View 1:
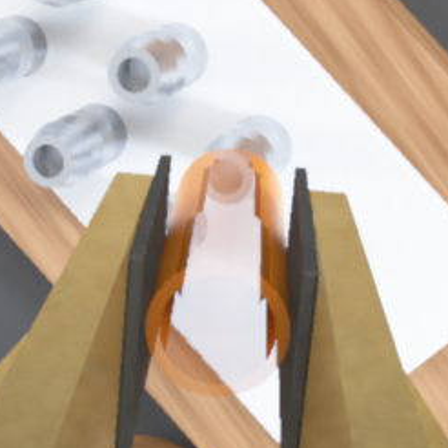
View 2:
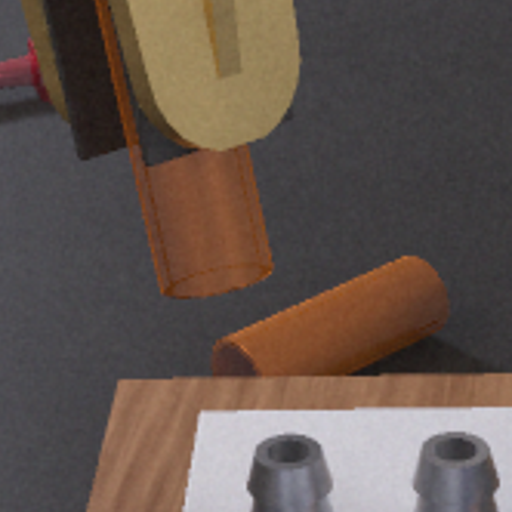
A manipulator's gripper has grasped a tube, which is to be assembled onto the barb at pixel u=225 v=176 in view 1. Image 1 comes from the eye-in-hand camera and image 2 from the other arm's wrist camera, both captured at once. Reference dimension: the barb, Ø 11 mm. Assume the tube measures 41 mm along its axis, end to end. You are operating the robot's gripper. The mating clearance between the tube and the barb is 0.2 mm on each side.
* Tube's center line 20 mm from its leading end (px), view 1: (224, 253)
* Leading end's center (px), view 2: (217, 280)
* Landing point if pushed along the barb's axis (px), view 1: (274, 158)
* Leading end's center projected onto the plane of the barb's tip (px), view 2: (228, 440)
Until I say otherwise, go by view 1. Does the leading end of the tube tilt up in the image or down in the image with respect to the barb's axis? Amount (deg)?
2 deg up
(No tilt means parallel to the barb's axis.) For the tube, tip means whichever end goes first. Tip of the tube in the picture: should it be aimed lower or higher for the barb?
lower
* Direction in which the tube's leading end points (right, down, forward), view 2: [0.21, 0.95, 0.25]
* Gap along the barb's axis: 23 mm
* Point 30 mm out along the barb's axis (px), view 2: (276, 236)
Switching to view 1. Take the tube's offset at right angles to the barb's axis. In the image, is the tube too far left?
No
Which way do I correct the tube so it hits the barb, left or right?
left
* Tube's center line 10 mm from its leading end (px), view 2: (200, 202)
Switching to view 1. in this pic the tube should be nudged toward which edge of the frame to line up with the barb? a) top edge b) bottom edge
b
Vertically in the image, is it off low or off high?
High
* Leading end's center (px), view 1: (229, 199)
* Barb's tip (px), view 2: (288, 451)
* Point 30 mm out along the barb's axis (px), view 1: (157, 235)
